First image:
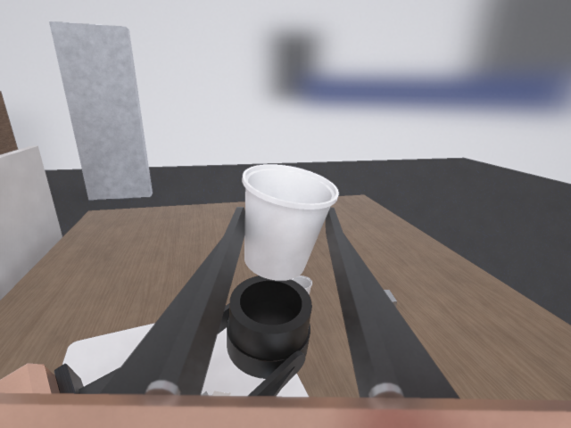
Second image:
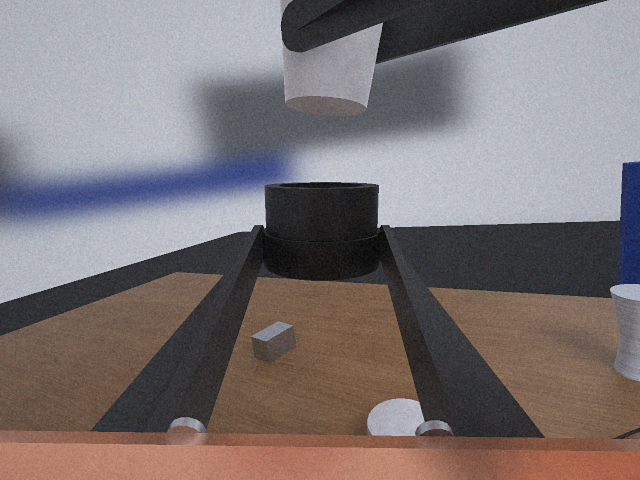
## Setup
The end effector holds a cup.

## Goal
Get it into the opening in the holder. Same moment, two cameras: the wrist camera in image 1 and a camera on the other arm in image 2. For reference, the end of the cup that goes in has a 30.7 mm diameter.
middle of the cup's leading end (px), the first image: (274, 260)
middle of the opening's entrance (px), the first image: (271, 300)
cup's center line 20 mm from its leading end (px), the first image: (281, 226)
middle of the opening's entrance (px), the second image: (321, 184)
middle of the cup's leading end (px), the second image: (325, 107)
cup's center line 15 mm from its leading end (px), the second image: (328, 64)
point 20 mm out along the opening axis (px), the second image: (321, 133)
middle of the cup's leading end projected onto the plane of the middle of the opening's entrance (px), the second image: (325, 185)
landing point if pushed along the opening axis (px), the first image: (270, 303)
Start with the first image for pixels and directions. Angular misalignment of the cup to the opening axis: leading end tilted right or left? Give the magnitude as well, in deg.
left, 5.7°
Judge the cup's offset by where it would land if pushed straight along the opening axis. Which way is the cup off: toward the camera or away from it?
Toward the camera, 2.4 mm.
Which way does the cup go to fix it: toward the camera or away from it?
Away from the camera, 2.4 mm.
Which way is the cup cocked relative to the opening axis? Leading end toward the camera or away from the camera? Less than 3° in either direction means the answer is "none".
none
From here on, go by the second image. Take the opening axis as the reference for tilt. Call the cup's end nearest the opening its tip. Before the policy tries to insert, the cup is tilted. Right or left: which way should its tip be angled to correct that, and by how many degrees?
Right, 4.3 degrees
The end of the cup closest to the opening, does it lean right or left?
It leans left.
